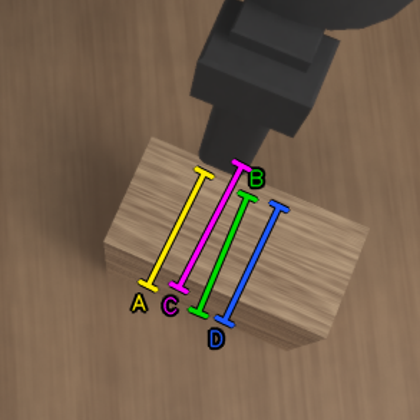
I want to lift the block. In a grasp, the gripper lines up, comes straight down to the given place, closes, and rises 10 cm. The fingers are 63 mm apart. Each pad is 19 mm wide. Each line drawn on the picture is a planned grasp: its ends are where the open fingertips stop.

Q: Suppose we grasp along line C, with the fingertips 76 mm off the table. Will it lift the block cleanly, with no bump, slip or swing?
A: No.
